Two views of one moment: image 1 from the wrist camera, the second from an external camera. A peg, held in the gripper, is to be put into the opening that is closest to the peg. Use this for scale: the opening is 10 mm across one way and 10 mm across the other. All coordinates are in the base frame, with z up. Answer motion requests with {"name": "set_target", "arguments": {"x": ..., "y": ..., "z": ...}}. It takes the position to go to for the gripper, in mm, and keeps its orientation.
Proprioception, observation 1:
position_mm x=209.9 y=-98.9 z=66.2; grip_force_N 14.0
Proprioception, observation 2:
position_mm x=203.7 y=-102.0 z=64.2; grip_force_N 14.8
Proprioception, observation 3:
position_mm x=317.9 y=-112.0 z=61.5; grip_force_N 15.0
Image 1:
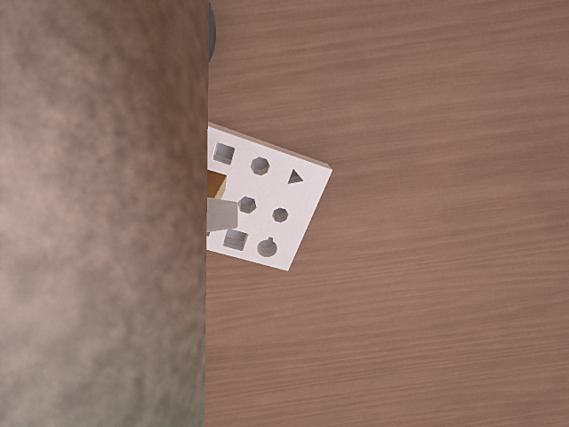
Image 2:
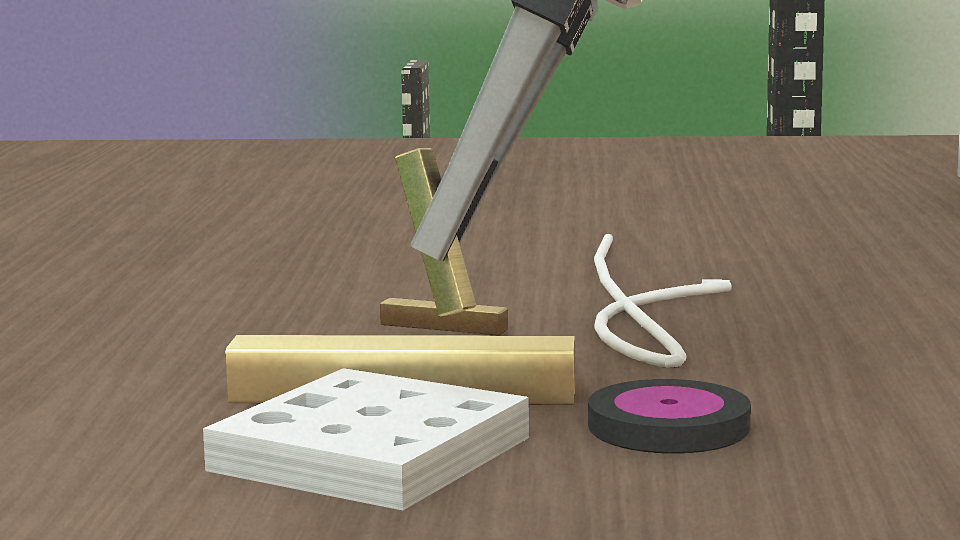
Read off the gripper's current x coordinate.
317.9 mm
